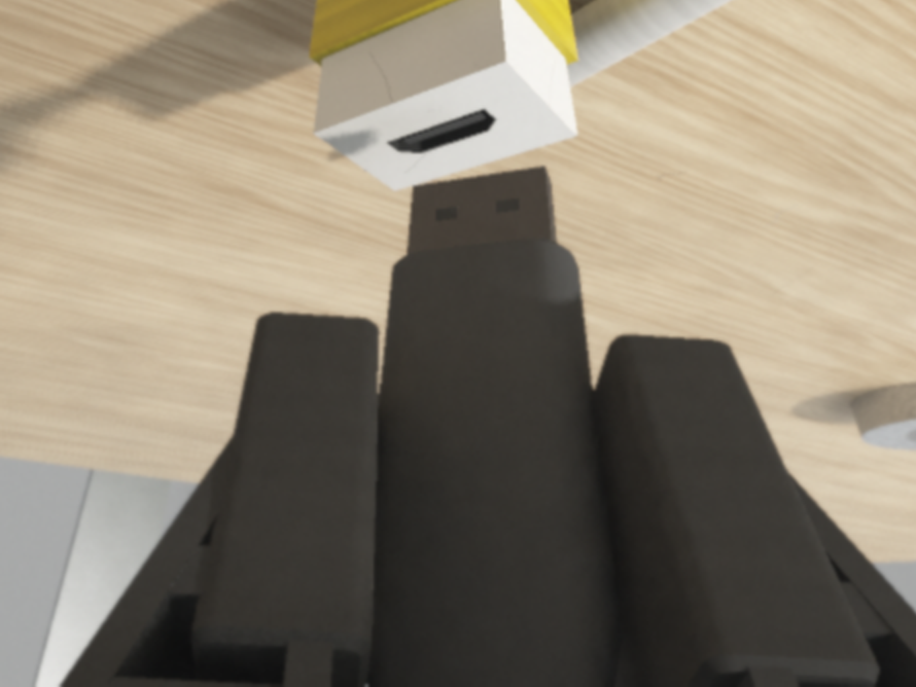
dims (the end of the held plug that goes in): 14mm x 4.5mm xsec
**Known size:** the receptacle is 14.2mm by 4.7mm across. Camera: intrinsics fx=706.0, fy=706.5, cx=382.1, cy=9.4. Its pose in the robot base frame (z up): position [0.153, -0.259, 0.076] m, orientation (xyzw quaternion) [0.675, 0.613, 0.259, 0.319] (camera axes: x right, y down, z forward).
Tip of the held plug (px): (483, 187)
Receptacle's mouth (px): (443, 134)
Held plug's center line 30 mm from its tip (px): (484, 535)
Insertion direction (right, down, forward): [0.04, -0.75, 0.66]
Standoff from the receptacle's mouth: 0.011 m
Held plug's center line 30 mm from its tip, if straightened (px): (503, 549)
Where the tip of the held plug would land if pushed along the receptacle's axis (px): (478, 100)
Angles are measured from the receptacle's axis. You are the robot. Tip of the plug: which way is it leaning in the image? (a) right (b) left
a
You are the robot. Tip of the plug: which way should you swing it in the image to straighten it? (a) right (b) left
b
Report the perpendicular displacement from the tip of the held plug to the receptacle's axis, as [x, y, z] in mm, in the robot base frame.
[7.2, -4.3, 0.0]
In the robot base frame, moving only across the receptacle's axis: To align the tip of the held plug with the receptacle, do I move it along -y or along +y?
-y
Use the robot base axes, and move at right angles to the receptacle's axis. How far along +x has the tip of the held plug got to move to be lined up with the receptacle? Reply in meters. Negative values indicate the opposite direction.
0.007
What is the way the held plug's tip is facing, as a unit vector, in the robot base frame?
[0.15, 0.05, -0.99]
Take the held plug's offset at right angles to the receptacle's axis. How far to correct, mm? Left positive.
4 mm
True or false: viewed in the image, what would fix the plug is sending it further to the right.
False
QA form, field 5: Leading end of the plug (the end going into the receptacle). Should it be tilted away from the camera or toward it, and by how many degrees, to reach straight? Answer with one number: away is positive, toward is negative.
-9°
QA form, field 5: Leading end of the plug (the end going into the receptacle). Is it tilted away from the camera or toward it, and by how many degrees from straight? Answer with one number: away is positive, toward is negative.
9°
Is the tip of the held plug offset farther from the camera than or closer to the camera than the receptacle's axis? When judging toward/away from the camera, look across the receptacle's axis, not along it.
Closer
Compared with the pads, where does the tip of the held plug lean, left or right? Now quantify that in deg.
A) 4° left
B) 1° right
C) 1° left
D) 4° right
D
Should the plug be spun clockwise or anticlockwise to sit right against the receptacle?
anticlockwise
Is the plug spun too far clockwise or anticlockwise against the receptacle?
clockwise
